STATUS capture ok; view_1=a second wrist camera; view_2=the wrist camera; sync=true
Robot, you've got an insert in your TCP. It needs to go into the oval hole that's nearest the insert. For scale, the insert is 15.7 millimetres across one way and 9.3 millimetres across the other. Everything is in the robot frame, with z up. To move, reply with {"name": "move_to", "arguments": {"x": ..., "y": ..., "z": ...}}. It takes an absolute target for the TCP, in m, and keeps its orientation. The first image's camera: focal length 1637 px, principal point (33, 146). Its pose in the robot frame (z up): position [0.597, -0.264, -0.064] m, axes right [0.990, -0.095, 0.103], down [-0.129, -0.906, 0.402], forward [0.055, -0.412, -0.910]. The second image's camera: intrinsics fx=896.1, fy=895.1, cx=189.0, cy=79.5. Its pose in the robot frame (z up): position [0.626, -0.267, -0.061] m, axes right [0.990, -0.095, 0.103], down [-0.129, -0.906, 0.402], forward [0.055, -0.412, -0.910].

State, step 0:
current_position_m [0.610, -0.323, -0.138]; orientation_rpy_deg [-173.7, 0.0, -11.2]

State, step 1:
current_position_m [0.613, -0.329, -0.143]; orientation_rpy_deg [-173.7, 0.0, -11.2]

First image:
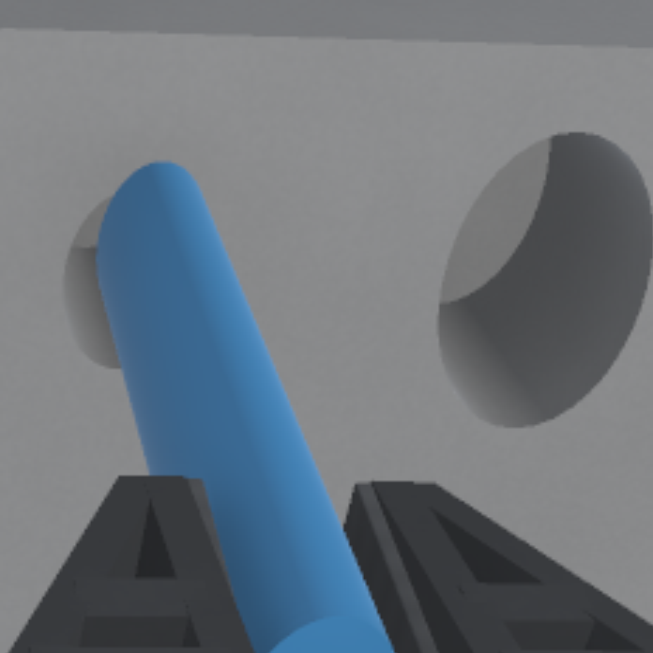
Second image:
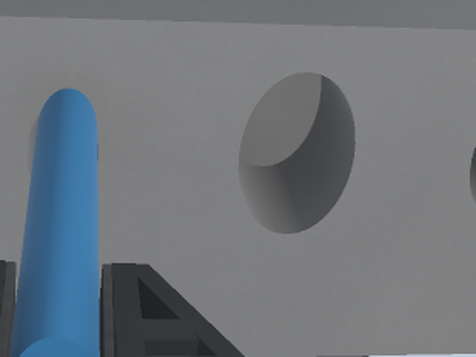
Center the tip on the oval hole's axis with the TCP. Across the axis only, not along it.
{"name": "move_to", "arguments": {"x": 0.611, "y": -0.335, "z": -0.143}}
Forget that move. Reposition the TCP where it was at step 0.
{"name": "move_to", "arguments": {"x": 0.610, "y": -0.323, "z": -0.138}}
